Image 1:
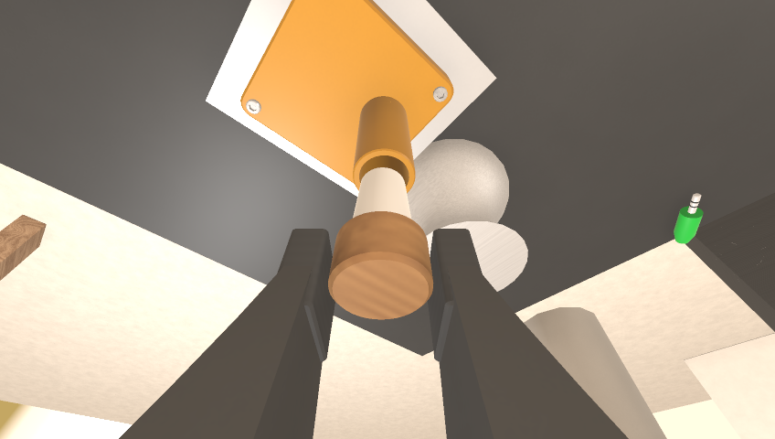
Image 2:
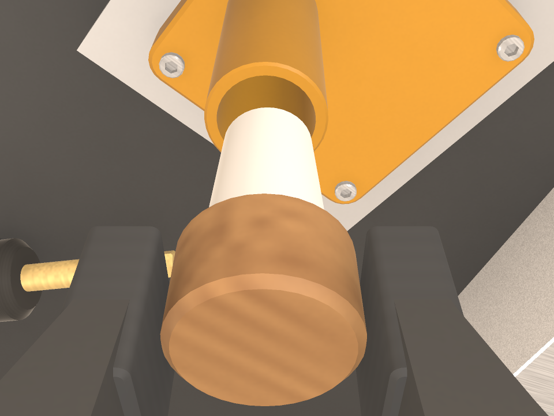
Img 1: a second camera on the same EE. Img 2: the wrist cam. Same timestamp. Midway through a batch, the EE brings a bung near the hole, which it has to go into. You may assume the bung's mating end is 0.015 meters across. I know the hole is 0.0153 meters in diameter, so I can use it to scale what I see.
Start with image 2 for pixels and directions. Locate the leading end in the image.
(267, 145)

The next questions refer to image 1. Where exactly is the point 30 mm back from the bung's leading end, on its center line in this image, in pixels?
(381, 265)

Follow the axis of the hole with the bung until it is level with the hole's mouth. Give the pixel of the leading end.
(382, 175)

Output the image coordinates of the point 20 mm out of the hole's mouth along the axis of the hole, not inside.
(384, 221)

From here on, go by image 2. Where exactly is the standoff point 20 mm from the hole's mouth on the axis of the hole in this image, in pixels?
(261, 200)

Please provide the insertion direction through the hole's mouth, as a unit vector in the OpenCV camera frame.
[0.01, -0.62, 0.78]

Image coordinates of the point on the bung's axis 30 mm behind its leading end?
(264, 300)

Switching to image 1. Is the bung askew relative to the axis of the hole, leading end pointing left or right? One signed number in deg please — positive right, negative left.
1

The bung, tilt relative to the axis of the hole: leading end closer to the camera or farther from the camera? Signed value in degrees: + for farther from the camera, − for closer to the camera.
1

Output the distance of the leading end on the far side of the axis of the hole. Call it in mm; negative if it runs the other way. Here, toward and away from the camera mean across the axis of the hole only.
-0.7

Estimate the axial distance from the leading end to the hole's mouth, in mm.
5.9 mm

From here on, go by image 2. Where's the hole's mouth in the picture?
(266, 120)

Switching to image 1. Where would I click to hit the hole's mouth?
(384, 177)

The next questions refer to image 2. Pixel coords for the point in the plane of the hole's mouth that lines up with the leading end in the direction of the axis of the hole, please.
(268, 125)

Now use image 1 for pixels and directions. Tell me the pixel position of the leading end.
(382, 187)

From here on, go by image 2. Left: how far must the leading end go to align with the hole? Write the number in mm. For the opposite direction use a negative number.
0.5

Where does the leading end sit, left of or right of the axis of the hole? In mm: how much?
right, 0.5 mm
